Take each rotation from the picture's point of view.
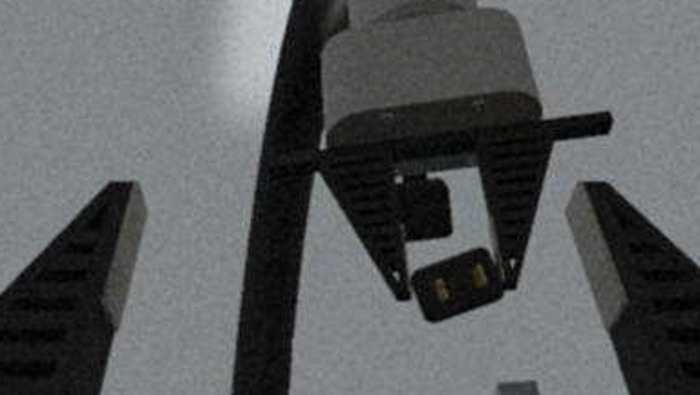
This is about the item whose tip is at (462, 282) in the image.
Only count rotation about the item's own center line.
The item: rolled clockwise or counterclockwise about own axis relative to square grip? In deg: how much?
14 degrees counterclockwise
